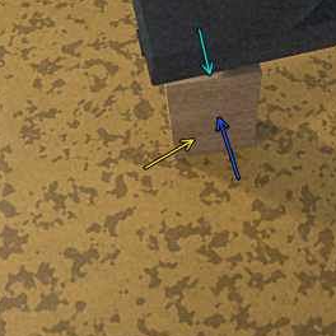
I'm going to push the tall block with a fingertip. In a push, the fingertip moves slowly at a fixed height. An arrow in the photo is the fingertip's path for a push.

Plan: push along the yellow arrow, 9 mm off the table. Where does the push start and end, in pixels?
From (145, 167) to (193, 140)

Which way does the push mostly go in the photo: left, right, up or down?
right

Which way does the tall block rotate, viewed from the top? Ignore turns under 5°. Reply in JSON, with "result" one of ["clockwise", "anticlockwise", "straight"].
{"result": "straight"}
